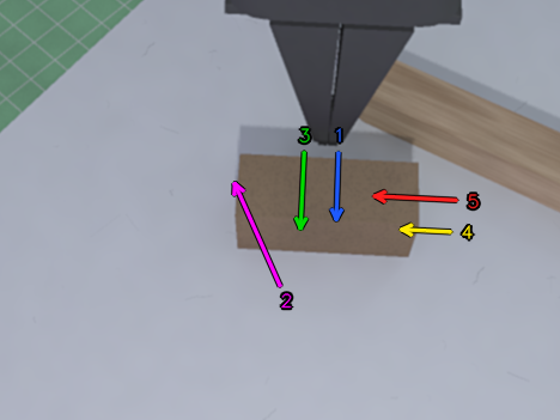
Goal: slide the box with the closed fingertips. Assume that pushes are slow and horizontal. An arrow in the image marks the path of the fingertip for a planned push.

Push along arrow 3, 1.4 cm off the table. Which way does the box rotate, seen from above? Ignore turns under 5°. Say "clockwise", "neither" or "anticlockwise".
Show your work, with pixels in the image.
The push goes from [304, 152] to [300, 228].
In the image, it goes mostly down.
The center of mass is at [325, 206]. Projected to the push's height, it's at [325, 211].
The push's line passes left of the center of mass.
Pushing down, left of the center of mass, turns it counterclockwise.
Answer: anticlockwise
